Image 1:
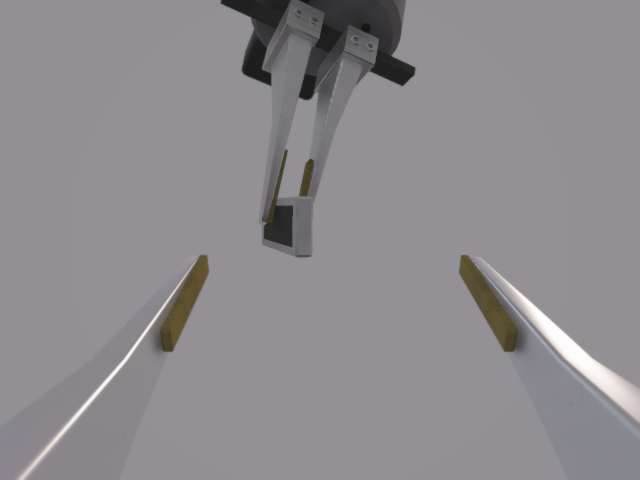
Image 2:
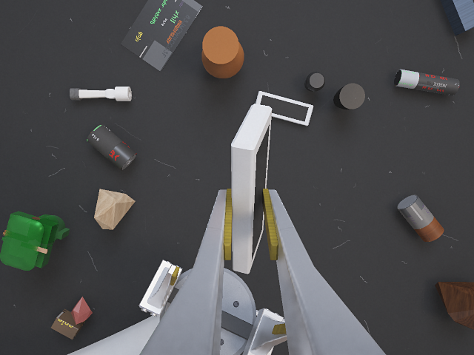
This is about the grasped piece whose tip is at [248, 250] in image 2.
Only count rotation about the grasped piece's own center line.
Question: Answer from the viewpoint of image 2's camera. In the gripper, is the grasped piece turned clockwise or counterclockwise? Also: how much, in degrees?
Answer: clockwise, 17.0 degrees
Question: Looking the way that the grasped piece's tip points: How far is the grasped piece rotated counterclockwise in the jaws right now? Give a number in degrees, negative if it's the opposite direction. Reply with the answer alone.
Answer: -17.0
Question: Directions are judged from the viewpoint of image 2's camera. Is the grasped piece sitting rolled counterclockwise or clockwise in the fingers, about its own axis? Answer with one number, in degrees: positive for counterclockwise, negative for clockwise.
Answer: -17.0
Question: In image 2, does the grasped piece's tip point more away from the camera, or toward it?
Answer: away
